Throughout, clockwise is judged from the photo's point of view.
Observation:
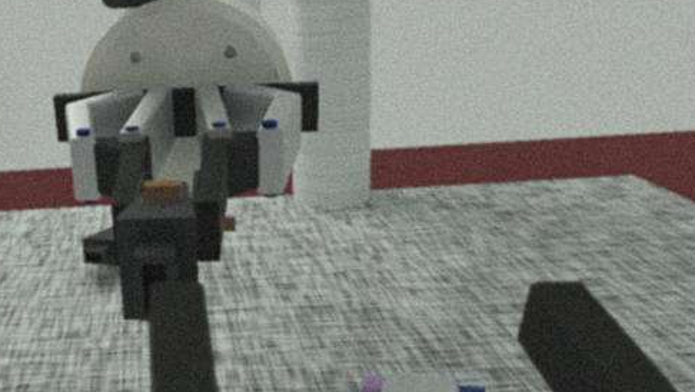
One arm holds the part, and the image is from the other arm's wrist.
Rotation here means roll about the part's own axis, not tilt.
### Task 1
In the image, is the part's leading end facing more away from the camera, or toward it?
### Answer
Toward
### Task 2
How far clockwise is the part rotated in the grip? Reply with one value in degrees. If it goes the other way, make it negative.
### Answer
0
